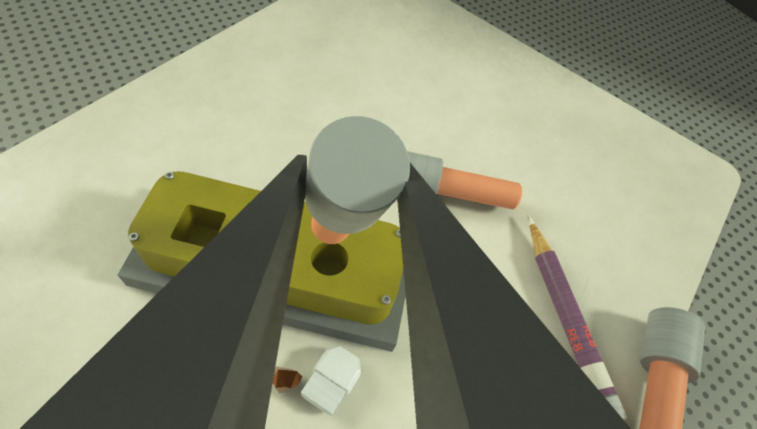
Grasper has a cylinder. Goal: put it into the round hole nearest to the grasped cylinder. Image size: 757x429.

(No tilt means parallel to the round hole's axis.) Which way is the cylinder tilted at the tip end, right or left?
Left
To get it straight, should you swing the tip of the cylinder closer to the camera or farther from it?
closer
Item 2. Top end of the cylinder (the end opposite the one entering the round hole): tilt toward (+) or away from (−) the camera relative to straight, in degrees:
18°
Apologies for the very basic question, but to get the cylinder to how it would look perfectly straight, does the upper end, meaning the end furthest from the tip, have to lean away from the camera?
Yes
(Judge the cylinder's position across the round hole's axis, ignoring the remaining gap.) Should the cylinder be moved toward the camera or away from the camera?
toward the camera
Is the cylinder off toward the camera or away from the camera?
away from the camera
